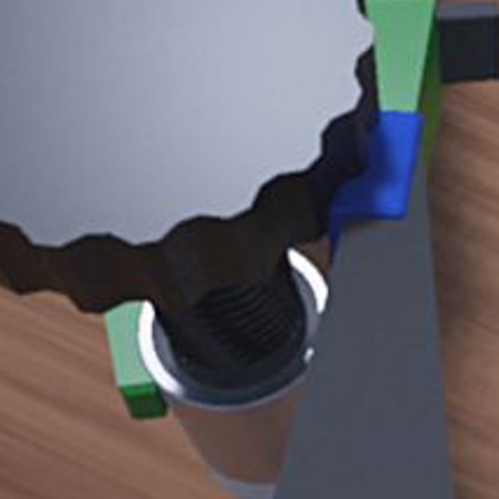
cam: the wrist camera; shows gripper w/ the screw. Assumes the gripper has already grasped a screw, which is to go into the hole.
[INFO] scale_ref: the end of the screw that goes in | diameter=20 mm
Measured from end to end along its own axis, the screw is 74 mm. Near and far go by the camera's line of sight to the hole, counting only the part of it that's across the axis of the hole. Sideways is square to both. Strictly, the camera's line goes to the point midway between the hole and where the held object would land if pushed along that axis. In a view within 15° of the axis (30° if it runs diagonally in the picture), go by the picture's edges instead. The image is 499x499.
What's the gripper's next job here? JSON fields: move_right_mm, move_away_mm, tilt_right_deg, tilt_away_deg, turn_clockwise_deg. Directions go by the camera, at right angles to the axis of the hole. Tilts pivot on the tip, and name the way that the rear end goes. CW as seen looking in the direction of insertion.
{"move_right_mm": -0.1, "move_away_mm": -0.1, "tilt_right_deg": 0, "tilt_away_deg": 0, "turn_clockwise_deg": 0}
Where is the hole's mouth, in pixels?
[236, 320]
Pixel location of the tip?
[235, 315]
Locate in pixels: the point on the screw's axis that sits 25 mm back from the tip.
[207, 243]
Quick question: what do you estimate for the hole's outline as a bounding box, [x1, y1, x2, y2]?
[164, 260, 306, 384]
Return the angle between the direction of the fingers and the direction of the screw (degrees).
61
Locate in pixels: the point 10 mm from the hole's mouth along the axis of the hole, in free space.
[226, 294]
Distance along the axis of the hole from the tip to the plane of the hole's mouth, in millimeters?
1 mm
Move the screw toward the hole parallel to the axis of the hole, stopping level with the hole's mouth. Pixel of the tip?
[237, 319]
